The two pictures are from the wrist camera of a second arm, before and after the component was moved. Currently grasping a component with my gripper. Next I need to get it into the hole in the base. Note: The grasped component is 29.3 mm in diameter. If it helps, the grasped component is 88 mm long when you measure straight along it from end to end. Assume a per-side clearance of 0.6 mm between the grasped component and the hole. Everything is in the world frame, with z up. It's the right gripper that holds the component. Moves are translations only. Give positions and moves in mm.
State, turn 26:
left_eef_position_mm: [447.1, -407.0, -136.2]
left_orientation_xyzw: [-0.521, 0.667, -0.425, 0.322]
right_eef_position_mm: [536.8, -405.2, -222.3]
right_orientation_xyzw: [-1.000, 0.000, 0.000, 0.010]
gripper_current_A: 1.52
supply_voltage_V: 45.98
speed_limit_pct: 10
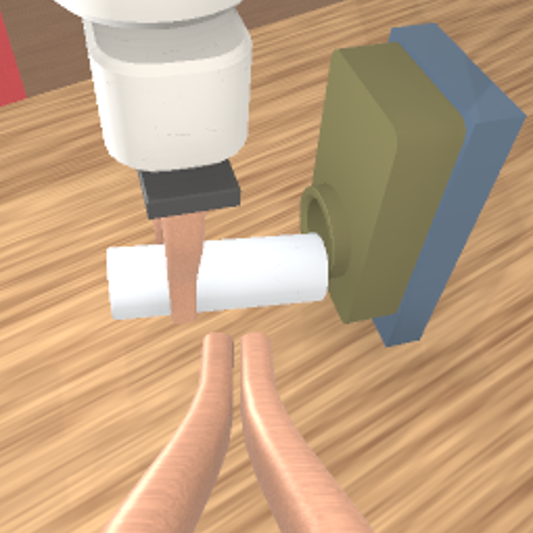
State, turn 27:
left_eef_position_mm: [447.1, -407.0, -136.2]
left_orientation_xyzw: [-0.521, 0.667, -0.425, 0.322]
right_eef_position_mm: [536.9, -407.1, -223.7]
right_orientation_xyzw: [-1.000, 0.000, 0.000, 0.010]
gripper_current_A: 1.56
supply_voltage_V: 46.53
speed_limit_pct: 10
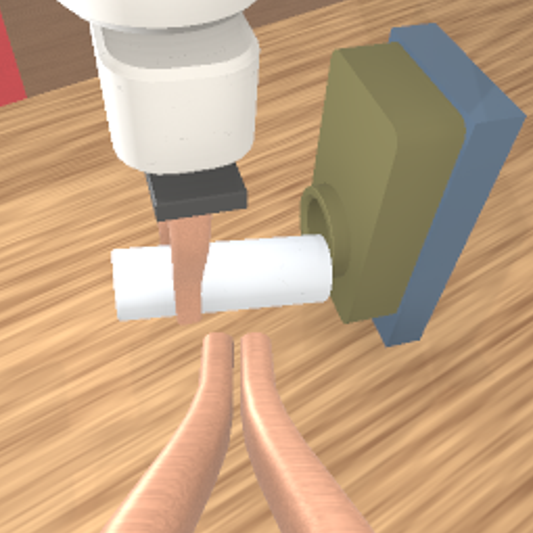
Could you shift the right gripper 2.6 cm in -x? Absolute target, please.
[510.9, -407.1, -223.7]
